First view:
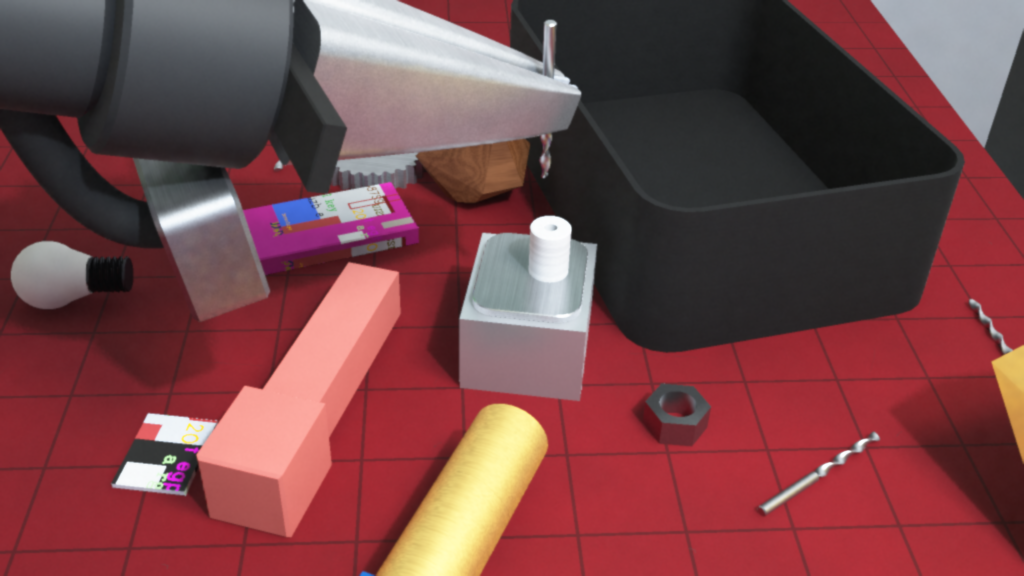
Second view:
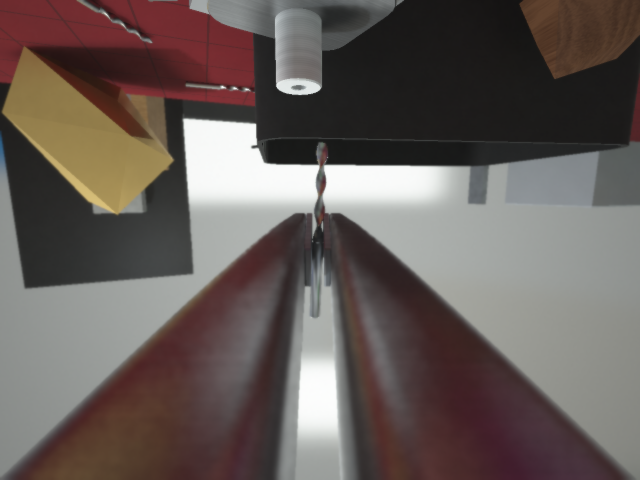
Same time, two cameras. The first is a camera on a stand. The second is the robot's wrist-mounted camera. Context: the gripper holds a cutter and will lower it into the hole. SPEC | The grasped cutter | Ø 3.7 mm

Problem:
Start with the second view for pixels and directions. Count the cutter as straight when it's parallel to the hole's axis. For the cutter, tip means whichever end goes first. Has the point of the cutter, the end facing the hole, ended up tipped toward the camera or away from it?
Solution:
Away from it
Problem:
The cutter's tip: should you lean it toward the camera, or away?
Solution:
toward
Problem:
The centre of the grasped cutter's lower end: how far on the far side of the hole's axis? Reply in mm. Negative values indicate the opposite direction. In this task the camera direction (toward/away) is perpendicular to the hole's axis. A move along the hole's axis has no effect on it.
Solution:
+0.1
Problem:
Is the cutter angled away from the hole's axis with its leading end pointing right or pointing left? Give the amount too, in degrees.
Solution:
3° right
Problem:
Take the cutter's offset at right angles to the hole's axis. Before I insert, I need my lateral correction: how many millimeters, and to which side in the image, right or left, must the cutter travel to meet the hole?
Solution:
7.3 mm, left
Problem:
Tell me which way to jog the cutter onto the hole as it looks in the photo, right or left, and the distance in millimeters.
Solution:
Left, 7.3 millimeters
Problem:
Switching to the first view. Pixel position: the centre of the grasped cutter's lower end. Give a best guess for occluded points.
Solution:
[544, 175]
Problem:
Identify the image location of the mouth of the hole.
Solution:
[550, 227]
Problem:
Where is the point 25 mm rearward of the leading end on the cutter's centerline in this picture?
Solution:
[547, 112]
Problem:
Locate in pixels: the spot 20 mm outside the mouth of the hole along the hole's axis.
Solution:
[553, 177]
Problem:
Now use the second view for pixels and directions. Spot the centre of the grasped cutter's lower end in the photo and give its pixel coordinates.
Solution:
[322, 143]
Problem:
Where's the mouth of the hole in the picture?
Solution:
[299, 88]
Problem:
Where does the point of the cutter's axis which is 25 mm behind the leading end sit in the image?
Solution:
[319, 222]
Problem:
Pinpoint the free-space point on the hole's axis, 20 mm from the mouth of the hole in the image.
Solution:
[299, 154]
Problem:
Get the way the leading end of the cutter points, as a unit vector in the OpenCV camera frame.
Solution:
[0.05, -0.99, -0.11]
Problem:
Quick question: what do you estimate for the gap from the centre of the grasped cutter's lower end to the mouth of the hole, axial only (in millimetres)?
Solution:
16.5
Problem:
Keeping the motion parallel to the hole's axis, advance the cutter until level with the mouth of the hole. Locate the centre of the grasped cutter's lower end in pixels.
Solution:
[322, 88]
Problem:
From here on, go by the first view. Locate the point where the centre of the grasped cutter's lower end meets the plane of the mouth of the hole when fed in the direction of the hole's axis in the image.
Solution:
[542, 215]
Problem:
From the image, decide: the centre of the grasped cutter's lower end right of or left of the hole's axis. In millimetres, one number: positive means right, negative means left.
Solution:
-3.1
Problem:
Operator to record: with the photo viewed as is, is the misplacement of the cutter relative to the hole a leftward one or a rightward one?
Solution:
Leftward
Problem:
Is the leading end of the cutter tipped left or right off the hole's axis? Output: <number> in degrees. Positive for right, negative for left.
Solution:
+1
